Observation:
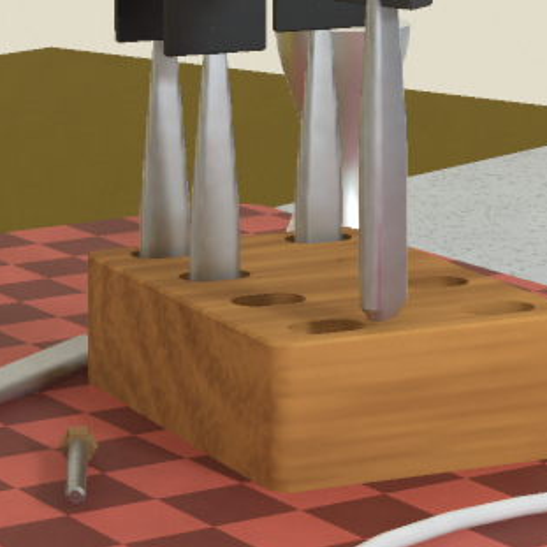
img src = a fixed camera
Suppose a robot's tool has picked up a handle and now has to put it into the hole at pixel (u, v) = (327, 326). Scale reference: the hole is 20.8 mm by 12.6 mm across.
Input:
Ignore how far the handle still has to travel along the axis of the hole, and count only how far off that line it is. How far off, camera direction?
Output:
3.5 mm too close to the camera.
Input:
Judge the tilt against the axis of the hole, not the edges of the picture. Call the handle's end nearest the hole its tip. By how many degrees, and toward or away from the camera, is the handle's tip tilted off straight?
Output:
4.0 degrees, away from the camera.
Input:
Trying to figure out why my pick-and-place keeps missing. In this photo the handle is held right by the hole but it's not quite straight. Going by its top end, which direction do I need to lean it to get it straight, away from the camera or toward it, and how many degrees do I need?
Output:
Away from the camera, 4.0°
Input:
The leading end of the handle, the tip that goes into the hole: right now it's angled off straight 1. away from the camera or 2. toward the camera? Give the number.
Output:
1
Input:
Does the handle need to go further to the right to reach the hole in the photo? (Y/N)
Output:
N
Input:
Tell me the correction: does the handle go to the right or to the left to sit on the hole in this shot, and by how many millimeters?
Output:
To the left, 14.1 millimeters
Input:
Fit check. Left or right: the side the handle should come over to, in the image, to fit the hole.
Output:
Left
